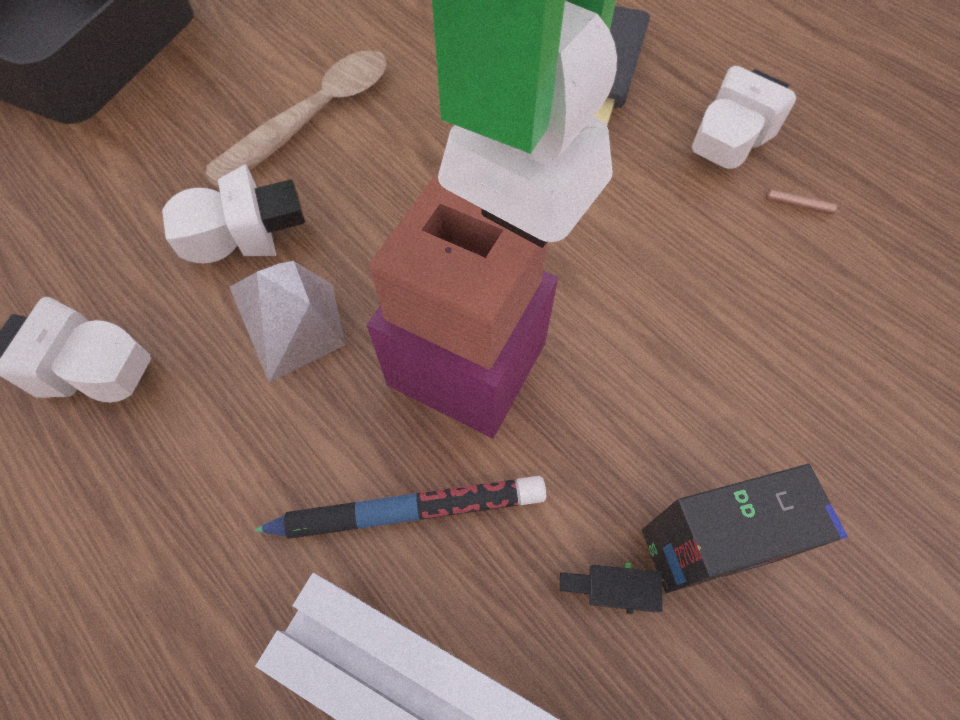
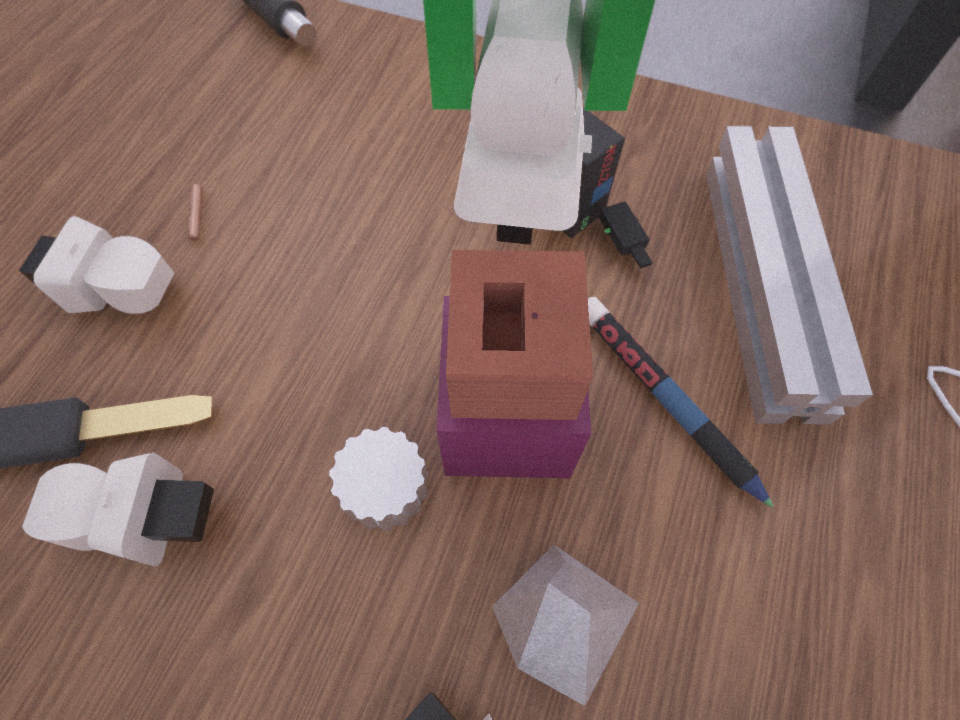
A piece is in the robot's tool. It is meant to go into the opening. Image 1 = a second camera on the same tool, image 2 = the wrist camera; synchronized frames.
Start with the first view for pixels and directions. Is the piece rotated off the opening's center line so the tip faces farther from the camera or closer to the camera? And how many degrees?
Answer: 0°
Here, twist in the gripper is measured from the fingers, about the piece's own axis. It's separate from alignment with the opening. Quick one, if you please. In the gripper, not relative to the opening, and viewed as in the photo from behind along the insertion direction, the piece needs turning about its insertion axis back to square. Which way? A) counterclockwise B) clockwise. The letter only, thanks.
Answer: A
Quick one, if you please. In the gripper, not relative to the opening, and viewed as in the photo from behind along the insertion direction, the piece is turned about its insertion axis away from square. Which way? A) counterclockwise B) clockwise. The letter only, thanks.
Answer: B
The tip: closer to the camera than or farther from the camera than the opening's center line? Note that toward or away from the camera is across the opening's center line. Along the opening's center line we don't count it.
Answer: closer
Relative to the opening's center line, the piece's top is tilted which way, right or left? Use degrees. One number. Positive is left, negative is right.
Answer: 0
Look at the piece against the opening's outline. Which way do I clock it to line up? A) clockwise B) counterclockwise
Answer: B
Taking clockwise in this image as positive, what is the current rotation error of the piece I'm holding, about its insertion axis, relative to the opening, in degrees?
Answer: +7°
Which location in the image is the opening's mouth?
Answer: [462, 229]
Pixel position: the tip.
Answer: [521, 221]
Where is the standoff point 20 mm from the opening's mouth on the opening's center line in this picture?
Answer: [460, 184]
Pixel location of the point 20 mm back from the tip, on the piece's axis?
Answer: [525, 167]
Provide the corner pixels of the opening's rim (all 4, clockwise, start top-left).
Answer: [440, 203], [503, 229], [485, 257], [421, 230]
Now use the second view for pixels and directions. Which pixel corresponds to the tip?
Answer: [517, 215]
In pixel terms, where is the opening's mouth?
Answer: [503, 315]
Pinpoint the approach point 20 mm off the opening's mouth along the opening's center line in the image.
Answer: [506, 275]
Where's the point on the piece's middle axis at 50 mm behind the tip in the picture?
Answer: [530, 49]
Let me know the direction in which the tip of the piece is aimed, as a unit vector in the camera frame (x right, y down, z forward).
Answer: [0.01, 0.45, 0.89]
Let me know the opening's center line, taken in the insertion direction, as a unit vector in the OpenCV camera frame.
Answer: [0.01, 0.45, 0.89]
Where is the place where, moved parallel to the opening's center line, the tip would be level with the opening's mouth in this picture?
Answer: [514, 257]
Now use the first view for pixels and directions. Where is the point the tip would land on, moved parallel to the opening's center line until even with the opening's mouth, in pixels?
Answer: [517, 262]
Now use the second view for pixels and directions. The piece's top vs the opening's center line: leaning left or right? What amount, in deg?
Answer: 0°
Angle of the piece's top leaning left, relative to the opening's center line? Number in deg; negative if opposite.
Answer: 0
